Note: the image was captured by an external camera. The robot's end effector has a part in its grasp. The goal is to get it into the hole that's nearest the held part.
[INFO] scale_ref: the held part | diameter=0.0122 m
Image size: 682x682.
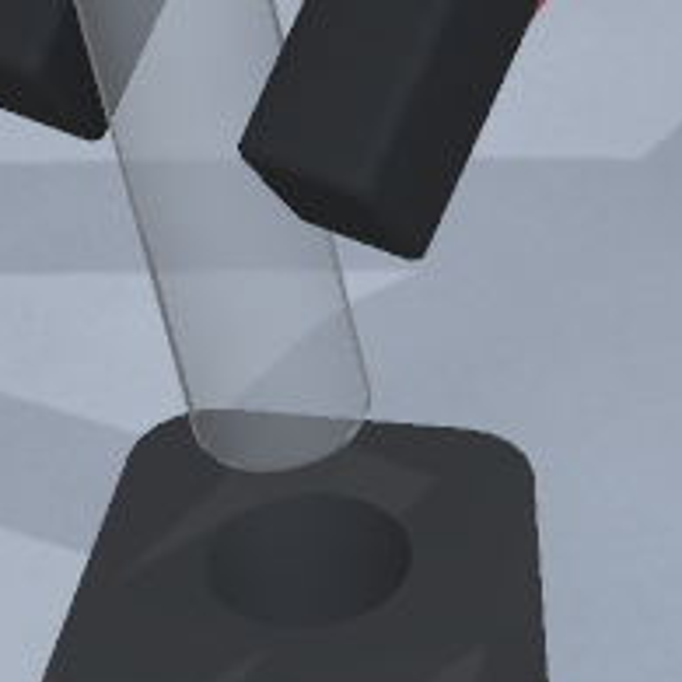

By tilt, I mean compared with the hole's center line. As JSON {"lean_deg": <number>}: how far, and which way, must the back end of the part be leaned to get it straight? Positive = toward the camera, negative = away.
{"lean_deg": 5}
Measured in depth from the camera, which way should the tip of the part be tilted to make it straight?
Away from the camera
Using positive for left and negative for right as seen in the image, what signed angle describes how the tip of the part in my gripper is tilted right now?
-7°
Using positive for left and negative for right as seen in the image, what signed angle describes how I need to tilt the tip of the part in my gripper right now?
7°
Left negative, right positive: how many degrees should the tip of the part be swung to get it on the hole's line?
-7°
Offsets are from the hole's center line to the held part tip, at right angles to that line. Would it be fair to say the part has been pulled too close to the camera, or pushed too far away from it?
pushed
